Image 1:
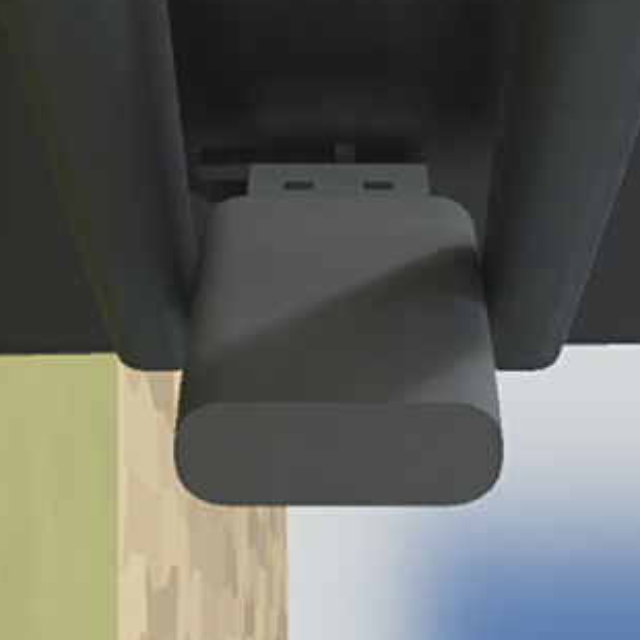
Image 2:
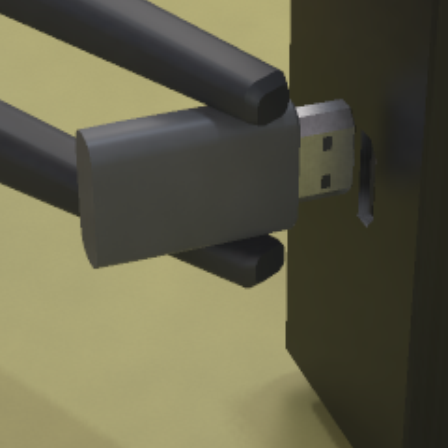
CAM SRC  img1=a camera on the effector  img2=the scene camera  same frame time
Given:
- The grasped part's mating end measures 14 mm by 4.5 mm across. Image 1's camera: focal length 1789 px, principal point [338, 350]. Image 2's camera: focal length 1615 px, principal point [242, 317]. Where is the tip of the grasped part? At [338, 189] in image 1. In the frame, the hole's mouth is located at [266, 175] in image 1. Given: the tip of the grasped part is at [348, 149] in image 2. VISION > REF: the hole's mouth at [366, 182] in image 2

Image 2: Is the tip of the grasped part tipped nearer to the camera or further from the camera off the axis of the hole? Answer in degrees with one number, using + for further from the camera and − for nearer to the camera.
0

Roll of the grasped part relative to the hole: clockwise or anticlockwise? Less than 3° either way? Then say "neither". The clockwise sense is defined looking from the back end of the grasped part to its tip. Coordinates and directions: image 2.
neither

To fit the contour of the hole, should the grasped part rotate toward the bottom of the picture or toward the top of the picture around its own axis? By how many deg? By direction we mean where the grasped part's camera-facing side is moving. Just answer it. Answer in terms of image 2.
up, 1°

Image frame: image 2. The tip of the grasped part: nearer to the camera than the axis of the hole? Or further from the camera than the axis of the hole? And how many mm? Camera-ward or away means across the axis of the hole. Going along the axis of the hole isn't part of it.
nearer, 3.1 mm

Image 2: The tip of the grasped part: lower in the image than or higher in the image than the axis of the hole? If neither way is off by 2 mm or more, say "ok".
higher

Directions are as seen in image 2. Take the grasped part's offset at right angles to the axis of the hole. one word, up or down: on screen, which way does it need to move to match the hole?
down

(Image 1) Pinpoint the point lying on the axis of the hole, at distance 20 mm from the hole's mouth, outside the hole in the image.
[255, 290]

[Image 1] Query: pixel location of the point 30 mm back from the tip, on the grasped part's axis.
[338, 382]

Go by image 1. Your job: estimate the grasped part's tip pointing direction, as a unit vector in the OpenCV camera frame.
[0.00, -0.50, 0.86]

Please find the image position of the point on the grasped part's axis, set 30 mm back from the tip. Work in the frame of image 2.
[146, 188]

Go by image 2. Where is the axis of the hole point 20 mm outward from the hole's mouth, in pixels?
[237, 208]

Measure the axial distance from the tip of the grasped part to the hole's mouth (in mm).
3.1 mm

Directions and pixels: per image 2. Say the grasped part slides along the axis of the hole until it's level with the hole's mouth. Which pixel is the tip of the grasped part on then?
[368, 145]

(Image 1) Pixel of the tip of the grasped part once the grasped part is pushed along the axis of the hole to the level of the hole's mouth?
[338, 172]

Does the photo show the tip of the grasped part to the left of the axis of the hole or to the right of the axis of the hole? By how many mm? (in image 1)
right, 5.9 mm
